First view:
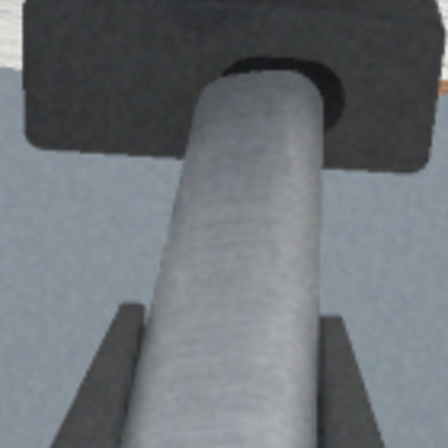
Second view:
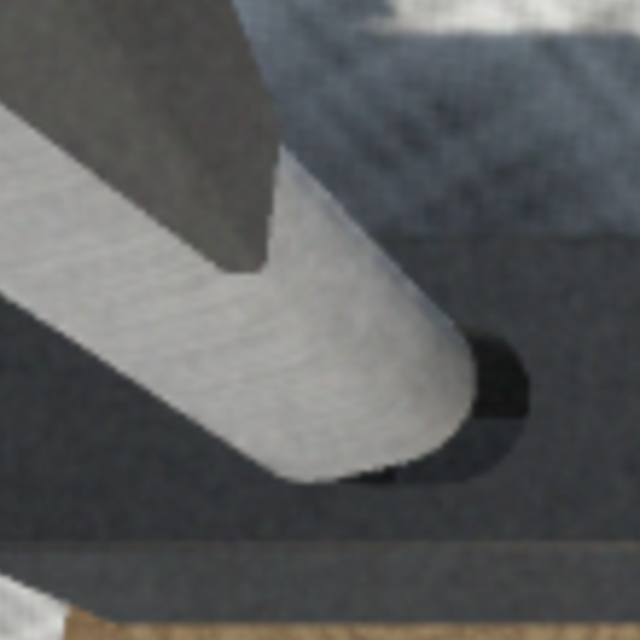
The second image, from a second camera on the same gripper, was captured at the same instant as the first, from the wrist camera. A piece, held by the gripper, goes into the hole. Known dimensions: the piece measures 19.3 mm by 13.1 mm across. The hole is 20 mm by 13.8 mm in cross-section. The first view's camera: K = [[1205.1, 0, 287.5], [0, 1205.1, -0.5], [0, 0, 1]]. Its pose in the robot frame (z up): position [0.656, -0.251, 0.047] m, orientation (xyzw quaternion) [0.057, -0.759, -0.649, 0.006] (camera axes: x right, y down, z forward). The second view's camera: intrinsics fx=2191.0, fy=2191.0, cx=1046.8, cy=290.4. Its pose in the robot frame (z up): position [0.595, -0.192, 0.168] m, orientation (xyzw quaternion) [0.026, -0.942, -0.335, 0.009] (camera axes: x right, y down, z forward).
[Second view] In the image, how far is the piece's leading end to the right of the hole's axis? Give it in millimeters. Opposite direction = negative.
-3.1

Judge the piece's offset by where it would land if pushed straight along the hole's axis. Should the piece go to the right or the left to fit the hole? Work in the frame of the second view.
It should go to the right.

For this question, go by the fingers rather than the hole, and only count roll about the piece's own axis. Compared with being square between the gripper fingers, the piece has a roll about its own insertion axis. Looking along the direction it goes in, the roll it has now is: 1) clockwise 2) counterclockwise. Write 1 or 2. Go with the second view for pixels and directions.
2

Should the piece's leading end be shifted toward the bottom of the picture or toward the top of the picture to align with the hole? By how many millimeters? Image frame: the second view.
up, 0.3 mm

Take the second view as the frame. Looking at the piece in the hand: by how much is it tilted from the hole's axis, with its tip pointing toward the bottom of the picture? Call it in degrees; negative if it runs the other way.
0

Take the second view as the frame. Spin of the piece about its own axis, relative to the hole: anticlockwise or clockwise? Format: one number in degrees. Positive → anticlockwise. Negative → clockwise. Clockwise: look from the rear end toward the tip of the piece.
14

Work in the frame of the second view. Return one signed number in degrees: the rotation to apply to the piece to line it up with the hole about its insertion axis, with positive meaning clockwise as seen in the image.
14

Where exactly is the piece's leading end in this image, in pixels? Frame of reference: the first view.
(259, 111)

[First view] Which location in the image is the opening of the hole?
(280, 98)

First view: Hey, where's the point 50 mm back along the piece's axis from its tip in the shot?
(233, 323)

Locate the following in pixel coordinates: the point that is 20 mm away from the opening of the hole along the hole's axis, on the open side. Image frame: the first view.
(279, 166)

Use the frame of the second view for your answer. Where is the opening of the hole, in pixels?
(409, 403)

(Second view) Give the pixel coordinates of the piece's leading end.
(357, 393)

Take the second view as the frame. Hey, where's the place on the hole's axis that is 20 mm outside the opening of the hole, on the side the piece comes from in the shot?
(335, 330)

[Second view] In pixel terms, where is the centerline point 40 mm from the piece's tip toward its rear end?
(148, 219)

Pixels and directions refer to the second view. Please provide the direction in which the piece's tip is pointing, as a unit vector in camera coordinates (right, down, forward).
[0.04, 0.32, 0.95]

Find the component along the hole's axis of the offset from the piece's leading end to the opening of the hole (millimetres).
4.0 mm

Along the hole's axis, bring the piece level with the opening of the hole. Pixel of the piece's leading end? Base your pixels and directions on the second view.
(372, 407)

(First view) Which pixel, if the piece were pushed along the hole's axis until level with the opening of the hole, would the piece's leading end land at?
(260, 98)
